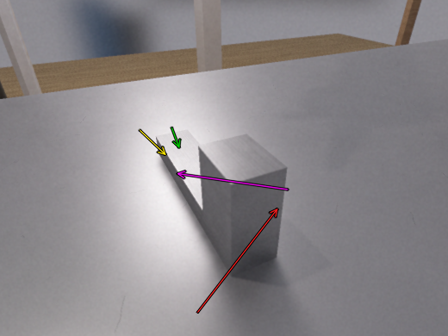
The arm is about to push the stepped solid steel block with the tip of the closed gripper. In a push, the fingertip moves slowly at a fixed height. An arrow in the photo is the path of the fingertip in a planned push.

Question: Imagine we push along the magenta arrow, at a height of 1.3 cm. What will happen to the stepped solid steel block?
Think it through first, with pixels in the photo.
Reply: The push goes from (287, 189) to (177, 173).
In the photo, it goes mostly left.
The center of mass is at (215, 186). Projected to the push's height, it's at (215, 194).
The push's line passes above the center of mass.
Pushing left, above the center of mass, turns it counterclockwise.
Answer: It slides, and turns counterclockwise by about 25° (seen from above).
